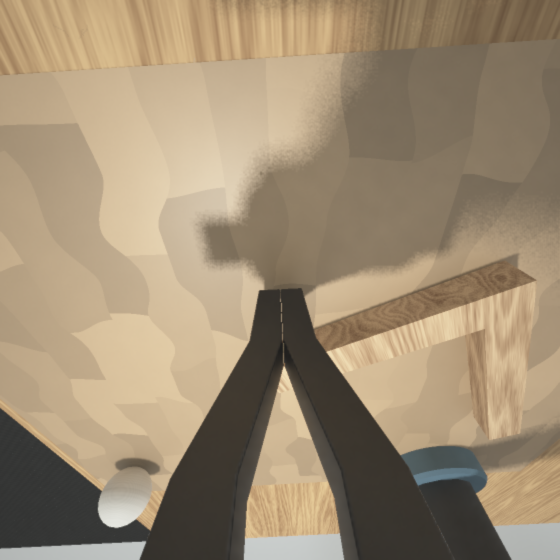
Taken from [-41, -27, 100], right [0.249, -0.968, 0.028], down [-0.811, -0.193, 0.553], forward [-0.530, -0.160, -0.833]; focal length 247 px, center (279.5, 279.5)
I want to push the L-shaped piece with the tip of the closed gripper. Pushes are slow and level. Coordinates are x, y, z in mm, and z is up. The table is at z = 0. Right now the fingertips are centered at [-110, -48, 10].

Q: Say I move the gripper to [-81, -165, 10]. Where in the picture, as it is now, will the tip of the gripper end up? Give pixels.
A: [534, 299]

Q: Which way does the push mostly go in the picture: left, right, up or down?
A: right

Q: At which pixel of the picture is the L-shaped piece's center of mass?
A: [443, 358]

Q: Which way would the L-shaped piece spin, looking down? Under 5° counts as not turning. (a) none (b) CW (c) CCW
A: b

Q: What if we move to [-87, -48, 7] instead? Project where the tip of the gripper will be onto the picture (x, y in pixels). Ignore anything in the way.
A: [294, 255]
